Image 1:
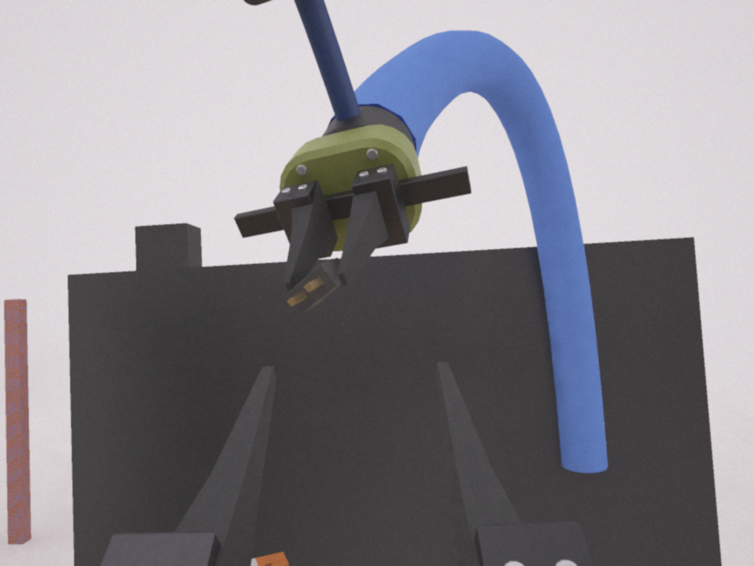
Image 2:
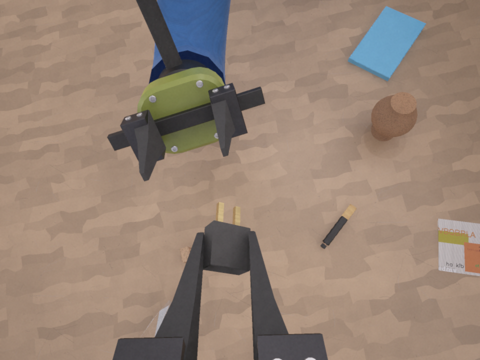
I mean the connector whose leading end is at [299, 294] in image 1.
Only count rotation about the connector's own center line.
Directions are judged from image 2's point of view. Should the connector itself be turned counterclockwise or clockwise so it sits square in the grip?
counterclockwise
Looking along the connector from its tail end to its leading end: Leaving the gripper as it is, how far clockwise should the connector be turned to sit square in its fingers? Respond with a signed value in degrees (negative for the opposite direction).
-29
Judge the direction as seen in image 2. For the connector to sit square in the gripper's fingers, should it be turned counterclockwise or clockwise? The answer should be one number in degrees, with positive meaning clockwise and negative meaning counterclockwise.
-29
